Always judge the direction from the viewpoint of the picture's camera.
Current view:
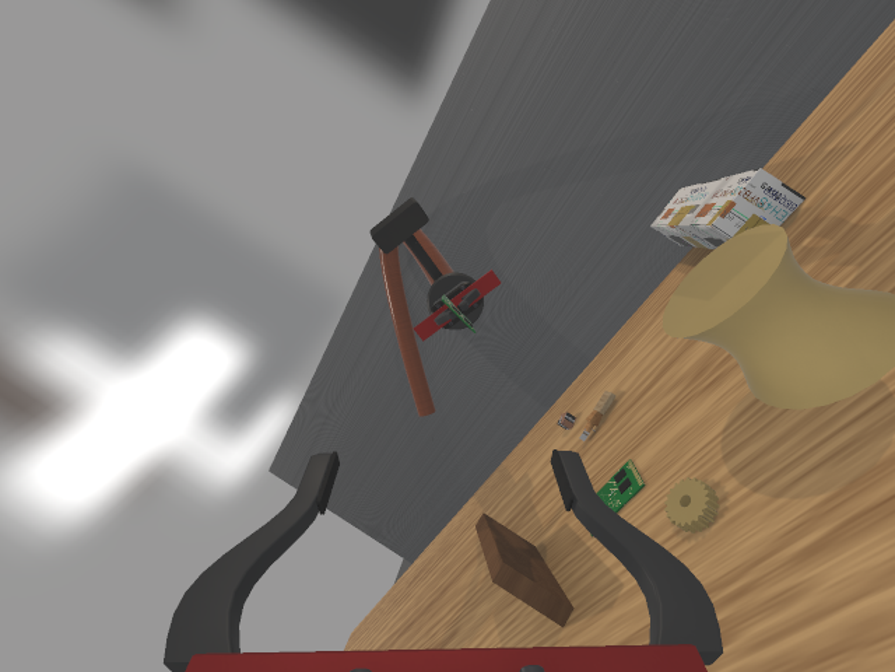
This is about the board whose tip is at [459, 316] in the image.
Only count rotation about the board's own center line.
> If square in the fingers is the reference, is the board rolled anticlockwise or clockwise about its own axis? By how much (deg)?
anticlockwise, 8°

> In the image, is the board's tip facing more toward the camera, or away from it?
toward

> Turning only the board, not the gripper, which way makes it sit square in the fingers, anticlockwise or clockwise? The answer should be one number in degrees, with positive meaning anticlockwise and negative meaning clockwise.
-8
